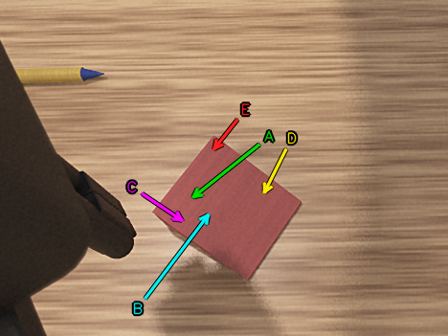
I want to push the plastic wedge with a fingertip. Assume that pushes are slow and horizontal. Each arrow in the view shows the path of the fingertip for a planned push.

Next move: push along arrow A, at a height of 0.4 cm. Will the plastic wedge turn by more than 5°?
Yes.
